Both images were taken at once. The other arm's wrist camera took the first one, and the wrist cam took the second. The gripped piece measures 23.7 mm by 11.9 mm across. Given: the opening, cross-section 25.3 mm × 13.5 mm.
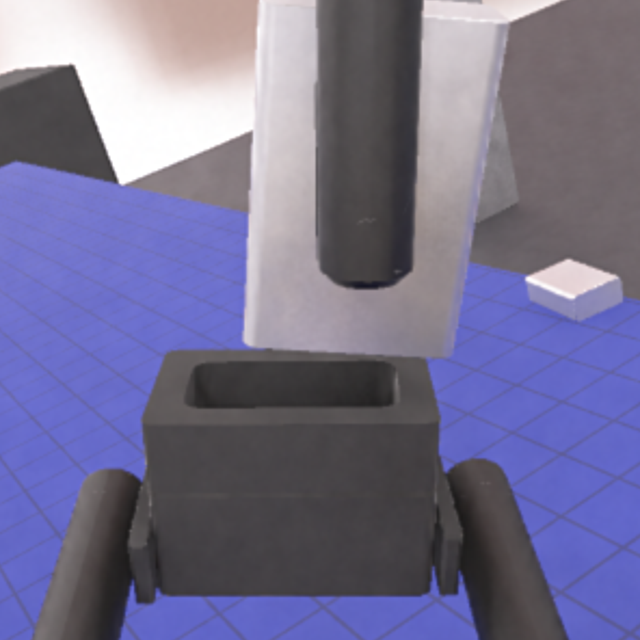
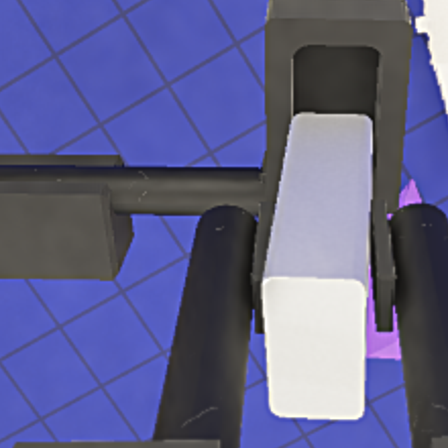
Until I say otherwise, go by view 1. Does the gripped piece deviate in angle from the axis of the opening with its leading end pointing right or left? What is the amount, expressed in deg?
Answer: Left, 5°
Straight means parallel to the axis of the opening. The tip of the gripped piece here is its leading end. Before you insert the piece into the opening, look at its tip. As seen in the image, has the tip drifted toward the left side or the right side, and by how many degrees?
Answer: The left side, 5 degrees
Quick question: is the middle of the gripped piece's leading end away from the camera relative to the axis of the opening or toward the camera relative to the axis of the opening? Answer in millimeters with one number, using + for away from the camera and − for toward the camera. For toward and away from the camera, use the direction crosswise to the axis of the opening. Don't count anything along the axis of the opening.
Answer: -0.5
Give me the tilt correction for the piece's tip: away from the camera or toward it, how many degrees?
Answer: Toward the camera, 4°
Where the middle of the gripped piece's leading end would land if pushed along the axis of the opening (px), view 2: (331, 158)
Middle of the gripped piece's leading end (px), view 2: (332, 180)
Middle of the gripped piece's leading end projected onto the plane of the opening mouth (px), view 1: (346, 384)
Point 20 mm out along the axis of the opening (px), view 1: (288, 219)
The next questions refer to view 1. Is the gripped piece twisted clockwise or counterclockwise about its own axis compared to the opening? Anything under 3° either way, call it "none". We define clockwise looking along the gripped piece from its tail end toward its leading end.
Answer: none
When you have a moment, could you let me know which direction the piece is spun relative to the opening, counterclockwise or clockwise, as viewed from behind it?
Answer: Counterclockwise
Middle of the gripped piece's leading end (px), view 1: (346, 330)
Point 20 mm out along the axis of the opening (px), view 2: (338, 189)
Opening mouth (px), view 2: (335, 121)
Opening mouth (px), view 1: (292, 383)
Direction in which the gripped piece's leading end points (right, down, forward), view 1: [-0.07, 0.86, 0.51]
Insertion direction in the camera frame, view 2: [0.00, -0.49, 0.87]
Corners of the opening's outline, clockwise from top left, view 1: (194, 361), (394, 360), (402, 407), (180, 408)
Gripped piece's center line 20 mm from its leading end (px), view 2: (323, 267)
